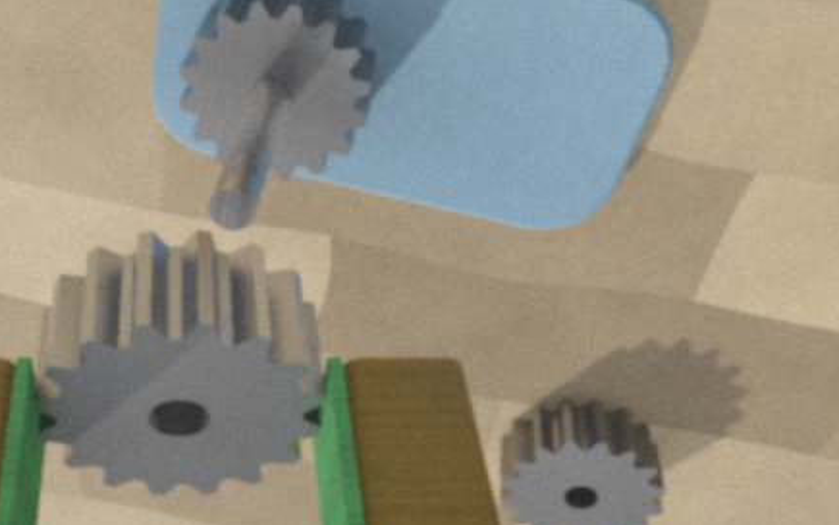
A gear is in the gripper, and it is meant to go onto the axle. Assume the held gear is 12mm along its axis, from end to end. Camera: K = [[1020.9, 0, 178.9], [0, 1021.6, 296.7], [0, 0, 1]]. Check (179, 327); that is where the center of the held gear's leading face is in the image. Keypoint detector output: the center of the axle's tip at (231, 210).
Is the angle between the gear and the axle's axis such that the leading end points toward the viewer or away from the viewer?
Toward
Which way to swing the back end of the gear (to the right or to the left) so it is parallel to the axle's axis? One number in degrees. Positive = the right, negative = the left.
-15
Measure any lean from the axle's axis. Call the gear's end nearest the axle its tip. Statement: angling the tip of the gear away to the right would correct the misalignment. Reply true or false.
true
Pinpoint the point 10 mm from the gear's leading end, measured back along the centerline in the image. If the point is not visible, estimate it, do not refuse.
(179, 402)
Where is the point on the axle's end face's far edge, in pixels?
(224, 229)
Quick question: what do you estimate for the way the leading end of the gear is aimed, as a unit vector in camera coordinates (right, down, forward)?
[0.00, -0.74, 0.67]
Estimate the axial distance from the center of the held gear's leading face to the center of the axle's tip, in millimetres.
24.3
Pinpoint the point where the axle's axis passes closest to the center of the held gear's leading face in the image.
(189, 328)
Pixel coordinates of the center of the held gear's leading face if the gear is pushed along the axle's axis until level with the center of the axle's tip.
(223, 209)
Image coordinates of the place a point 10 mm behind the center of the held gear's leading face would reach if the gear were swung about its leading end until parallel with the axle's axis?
(156, 388)
